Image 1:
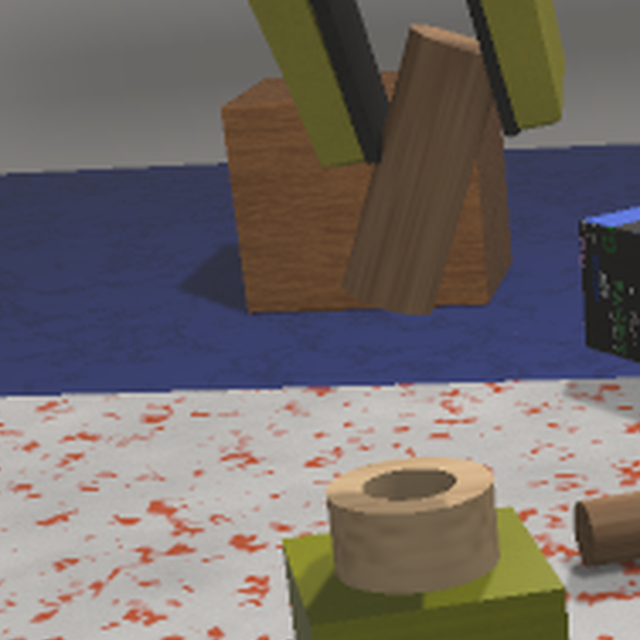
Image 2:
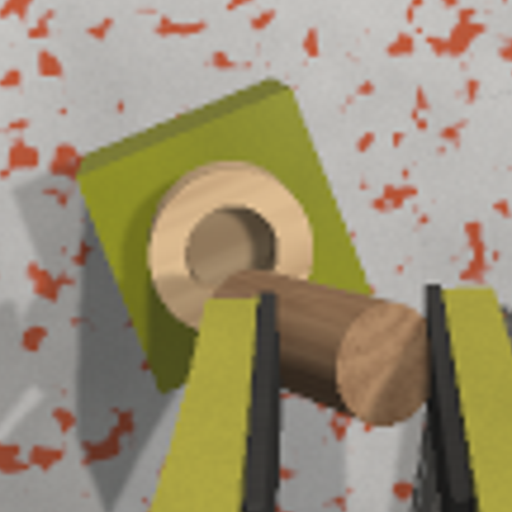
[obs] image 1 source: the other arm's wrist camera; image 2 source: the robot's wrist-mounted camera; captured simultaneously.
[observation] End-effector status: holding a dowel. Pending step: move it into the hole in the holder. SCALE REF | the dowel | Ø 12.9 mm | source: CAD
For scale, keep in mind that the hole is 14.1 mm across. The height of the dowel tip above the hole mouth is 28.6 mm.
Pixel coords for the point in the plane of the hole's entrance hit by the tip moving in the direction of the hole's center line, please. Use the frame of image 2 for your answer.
(235, 277)
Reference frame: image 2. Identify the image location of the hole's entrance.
(232, 252)
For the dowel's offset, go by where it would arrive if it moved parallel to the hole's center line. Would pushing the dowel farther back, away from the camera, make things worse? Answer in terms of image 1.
No
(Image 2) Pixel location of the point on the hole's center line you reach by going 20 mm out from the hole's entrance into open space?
(241, 278)
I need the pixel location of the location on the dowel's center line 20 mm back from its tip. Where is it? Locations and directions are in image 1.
(426, 156)
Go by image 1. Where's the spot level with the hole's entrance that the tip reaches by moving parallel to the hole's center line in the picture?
(408, 492)
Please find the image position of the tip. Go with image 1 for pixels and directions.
(387, 297)
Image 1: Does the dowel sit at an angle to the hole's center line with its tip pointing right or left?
Left
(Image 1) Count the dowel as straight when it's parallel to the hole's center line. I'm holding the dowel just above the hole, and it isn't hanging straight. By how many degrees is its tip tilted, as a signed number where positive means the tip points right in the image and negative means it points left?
-21°
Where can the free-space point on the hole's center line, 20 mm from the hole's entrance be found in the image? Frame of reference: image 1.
(395, 351)
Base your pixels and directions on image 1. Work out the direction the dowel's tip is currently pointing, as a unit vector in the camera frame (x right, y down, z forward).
[-0.29, 0.85, 0.44]
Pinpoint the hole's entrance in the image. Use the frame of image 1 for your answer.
(409, 484)
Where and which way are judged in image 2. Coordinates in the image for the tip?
(250, 319)
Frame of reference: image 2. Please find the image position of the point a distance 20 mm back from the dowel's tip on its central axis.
(322, 342)
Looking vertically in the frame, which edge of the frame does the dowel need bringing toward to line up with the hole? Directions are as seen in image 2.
The top edge
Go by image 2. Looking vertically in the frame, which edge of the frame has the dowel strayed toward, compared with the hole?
The bottom edge
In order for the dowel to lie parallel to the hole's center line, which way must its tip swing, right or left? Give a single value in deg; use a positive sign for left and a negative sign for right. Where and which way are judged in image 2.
-21
